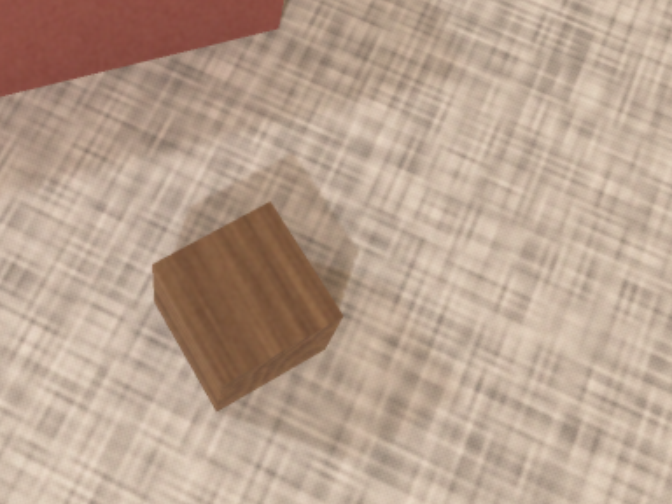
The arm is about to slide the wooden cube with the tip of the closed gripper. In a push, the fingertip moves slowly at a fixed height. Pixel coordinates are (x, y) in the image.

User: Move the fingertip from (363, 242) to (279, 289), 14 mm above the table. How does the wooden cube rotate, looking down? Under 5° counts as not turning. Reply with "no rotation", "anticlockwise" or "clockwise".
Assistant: no rotation
